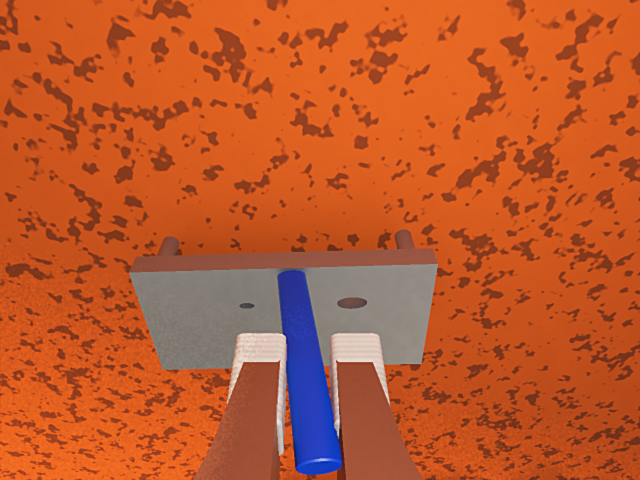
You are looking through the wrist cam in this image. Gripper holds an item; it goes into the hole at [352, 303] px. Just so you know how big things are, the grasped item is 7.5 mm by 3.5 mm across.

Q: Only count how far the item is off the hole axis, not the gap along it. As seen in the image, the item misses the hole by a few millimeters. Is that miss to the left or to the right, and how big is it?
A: To the left, 16 mm
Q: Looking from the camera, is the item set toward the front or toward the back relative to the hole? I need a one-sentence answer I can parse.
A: It is set toward the front.
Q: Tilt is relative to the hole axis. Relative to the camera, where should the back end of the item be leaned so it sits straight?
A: Away from the camera
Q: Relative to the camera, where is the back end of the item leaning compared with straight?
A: Toward the camera
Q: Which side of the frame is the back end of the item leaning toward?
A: Right
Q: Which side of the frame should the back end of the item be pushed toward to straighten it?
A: Left
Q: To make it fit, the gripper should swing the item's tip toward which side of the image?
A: Right
